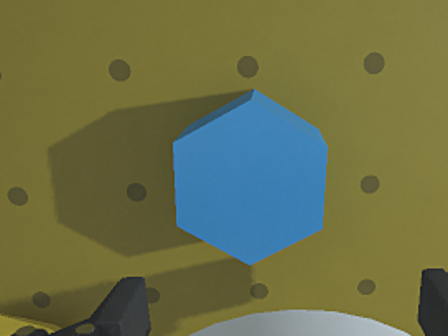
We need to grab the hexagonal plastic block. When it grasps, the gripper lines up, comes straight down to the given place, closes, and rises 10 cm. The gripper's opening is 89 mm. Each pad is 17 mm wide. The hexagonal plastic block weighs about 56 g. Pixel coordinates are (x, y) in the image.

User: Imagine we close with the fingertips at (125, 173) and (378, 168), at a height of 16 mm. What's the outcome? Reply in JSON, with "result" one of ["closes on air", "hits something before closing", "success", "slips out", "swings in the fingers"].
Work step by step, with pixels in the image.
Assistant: Way in: clear.
The fingers overlap it by 15 mm from their tips.
Width at the pads: 48 mm
Once gripped, the pads press on it head-on.
Weight: about 56 g
Center of mass: (252, 174), 1 mm horizontally from the middle of where it's gripped
The pads can hold that.
Answer: {"result": "success"}
